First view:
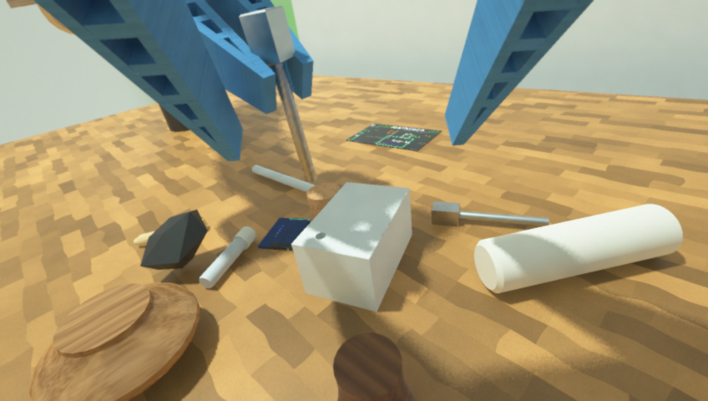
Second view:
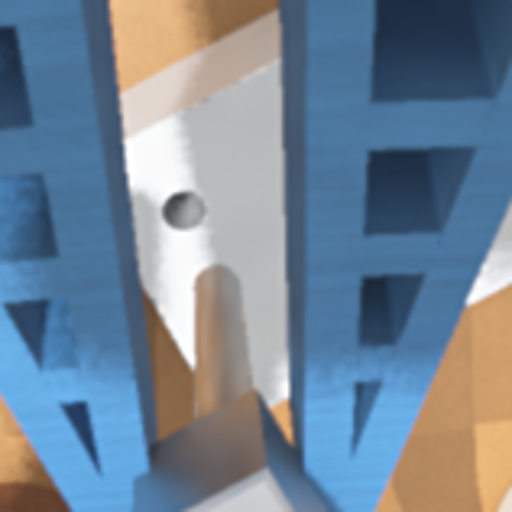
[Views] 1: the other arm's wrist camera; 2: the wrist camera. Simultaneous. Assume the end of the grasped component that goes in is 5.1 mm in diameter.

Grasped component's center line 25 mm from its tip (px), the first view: (294, 124)
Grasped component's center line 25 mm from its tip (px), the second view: (222, 369)
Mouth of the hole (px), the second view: (183, 210)
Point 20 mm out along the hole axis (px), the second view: (196, 255)
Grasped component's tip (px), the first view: (311, 179)

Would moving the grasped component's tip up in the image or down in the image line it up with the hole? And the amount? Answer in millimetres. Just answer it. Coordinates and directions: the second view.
1 mm up

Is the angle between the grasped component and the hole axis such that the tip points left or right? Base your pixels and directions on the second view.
Right

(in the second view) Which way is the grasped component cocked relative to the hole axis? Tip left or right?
Right
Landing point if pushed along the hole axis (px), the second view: (194, 216)
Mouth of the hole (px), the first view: (320, 235)
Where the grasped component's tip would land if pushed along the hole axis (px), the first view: (323, 235)
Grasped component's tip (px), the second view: (216, 287)

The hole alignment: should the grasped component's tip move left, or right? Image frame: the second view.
Left
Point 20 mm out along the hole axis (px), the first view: (312, 200)

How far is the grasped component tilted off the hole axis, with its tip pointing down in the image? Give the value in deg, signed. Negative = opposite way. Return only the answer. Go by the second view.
0
